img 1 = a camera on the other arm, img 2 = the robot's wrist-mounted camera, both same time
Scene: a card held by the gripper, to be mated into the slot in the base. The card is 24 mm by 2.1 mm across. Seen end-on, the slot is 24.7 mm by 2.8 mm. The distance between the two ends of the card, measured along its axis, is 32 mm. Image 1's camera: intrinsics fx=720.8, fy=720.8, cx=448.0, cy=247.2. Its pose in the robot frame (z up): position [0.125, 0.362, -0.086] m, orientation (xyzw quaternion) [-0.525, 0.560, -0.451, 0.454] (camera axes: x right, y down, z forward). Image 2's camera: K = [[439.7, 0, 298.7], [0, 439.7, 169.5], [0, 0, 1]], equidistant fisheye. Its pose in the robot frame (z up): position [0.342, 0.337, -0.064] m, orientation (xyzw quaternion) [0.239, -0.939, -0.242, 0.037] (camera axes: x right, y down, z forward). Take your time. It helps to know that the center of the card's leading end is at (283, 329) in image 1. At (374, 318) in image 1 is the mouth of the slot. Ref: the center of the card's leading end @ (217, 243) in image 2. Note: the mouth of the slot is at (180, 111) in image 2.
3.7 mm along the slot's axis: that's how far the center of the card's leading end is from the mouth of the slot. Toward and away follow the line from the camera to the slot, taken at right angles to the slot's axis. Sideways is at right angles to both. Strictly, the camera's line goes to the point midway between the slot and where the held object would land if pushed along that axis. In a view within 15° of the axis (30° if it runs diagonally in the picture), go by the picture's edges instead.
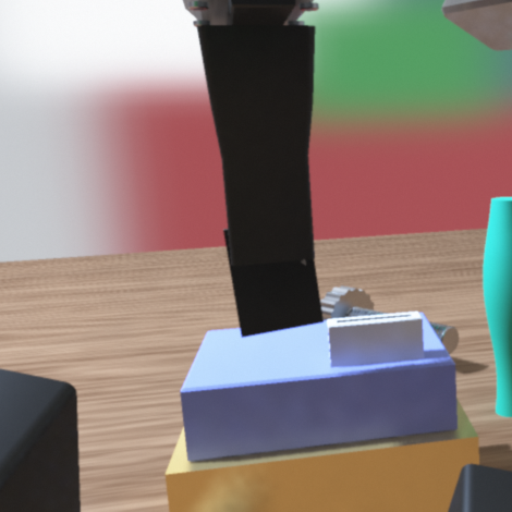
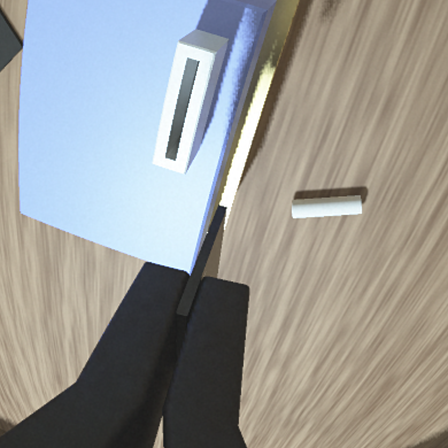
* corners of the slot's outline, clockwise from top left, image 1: (336, 320), (411, 314), (412, 316), (336, 322)
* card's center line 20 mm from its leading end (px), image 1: (272, 263)
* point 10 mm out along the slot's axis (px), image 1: (372, 288)
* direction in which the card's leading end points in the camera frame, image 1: [0.11, 0.98, 0.17]
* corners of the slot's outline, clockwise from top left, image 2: (187, 57), (199, 61), (175, 161), (164, 157)
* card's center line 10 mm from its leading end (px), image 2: (207, 271)
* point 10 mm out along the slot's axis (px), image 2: (166, 130)
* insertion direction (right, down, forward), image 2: [0.05, -0.47, 0.88]
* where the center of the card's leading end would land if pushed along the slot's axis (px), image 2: (220, 234)
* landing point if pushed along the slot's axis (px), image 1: (283, 341)
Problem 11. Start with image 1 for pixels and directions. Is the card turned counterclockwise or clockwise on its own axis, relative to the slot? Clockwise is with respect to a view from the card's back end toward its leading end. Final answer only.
counterclockwise
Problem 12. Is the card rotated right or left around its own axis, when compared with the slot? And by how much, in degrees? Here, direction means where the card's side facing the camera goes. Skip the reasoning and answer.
right, 6.0°
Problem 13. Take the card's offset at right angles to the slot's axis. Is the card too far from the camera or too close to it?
Too close to the camera, by 16.8 mm.
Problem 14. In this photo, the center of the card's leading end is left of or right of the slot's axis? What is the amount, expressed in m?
left, 0.0283 m
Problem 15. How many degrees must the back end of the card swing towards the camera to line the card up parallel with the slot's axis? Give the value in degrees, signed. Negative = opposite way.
1.4
